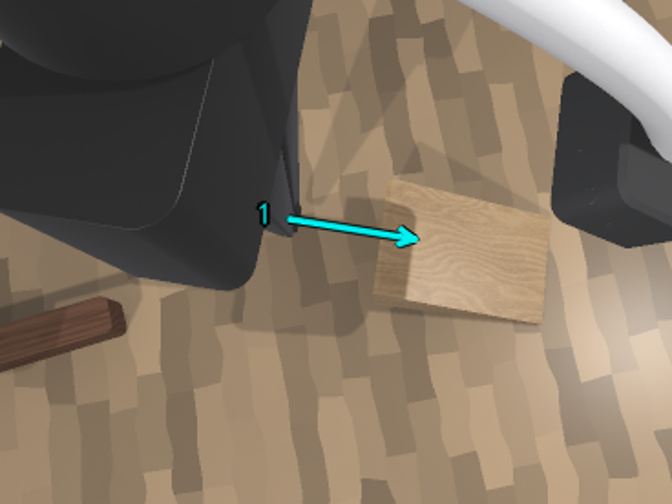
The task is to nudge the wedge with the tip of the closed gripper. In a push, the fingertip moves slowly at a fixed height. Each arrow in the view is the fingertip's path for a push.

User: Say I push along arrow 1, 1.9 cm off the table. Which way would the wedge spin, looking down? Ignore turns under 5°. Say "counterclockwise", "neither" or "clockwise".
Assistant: neither
